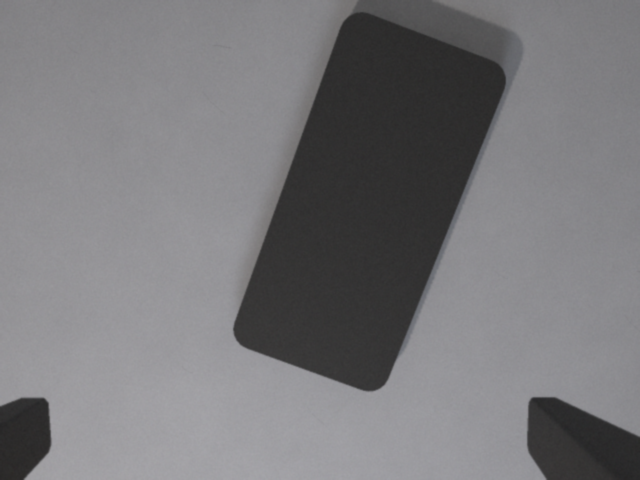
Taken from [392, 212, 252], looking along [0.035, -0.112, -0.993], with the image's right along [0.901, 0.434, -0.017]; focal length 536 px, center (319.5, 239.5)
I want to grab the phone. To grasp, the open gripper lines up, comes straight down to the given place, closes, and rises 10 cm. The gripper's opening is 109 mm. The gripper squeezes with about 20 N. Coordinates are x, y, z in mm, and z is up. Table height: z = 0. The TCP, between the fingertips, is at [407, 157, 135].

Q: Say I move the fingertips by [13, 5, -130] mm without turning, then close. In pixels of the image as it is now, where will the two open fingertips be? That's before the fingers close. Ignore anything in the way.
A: [223, 299] and [455, 298]

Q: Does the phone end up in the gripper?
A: Yes
